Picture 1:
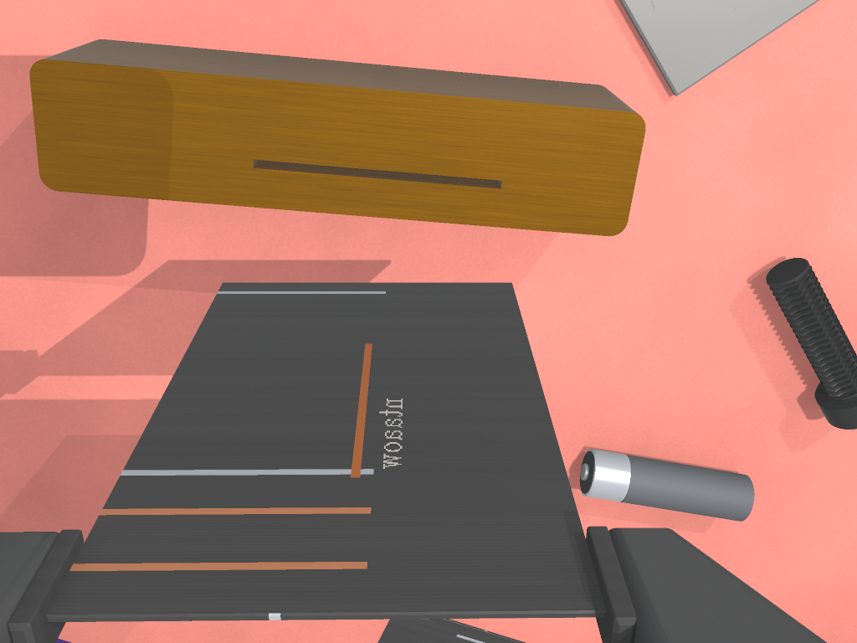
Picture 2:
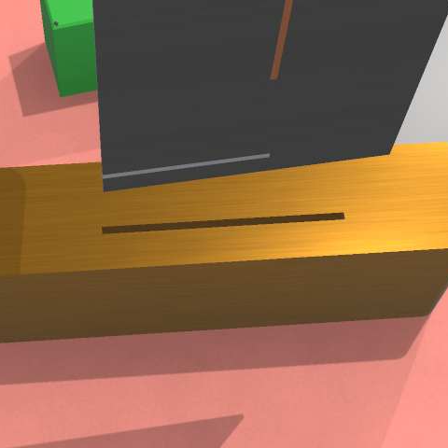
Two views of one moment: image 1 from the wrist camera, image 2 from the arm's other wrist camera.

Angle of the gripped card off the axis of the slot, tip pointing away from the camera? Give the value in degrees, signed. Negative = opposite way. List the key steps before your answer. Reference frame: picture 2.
If it were straight, the gripped card would be seen about 35° from end-on
It's seen about 35° from end-on
Its rear end leans 35 - 35 = 0°
=> 0

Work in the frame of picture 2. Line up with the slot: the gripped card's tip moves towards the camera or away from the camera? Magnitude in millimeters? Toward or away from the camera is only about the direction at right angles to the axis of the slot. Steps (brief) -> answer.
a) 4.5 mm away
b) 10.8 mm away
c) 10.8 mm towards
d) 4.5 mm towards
Picture 2: tip at (247, 171), slot at (223, 223)
Picture 1: tip at (367, 284), slot at (378, 174)
Let g be the gap along the axis, d the offset away from picture 2's camera, and s the offset to the right in picture 2
s ≈ 2.9 mm
In picture 2 it looks 10.0 mm out along the axis: 0.52 g + 0.85 d - 0.01 s = 10.0
In picture 1 it looks 20.4 mm out along the axis: 0.26 g - 0.95 d + 0.19 s = 20.4
Solving: g = 36.9 mm, d = -10.8 mm
=> b

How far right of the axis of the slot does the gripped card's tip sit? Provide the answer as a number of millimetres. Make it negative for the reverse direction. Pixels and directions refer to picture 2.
+2.9

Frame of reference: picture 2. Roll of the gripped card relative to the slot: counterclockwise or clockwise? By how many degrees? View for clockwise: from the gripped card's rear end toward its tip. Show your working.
Across its tip, its midline runs from (110, 189) to (381, 154)
Matched to the slot, that would run from (109, 179) to (383, 163)
So it's rolled about 5° counterclockwise
=> Counterclockwise, 5°
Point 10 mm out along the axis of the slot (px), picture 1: (376, 186)
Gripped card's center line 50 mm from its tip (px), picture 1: (351, 423)
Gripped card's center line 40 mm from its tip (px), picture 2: (276, 16)
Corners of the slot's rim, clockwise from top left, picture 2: (103, 226), (341, 212), (342, 219), (104, 234)
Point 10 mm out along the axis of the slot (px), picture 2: (227, 199)
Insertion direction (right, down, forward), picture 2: [0.00, 0.39, 0.92]
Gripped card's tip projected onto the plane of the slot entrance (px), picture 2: (229, 267)
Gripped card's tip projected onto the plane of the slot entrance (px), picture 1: (375, 223)

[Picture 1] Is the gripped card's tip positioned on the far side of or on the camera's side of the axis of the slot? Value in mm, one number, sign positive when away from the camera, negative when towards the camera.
+11.3

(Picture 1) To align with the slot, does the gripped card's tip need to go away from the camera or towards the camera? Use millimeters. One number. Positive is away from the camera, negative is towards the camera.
-11.3
